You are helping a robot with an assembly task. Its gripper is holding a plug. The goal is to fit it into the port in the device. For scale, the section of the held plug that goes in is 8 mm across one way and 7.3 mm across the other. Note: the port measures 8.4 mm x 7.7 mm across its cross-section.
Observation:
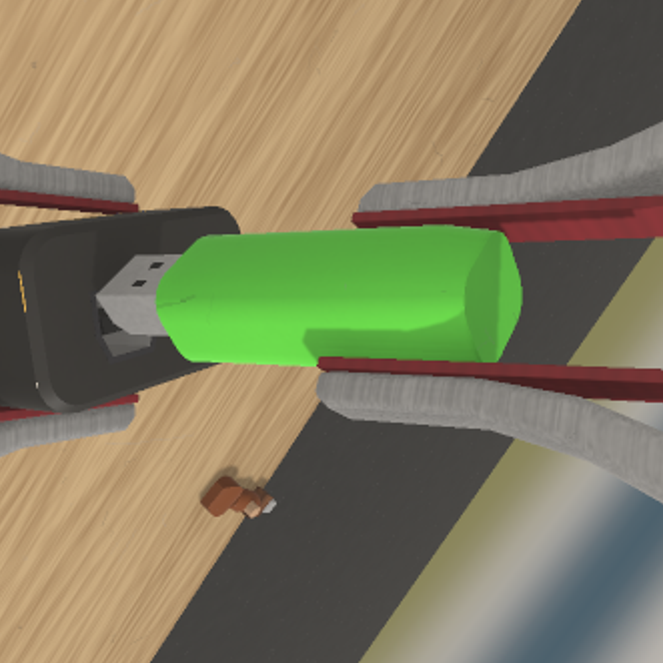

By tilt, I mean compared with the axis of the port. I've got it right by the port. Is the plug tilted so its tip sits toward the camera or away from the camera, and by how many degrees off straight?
Tip toward the camera, 2°
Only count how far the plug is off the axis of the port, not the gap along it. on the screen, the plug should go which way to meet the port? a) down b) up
a
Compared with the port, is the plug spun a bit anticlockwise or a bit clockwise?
anticlockwise
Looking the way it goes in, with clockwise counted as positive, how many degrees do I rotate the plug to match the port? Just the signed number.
+29
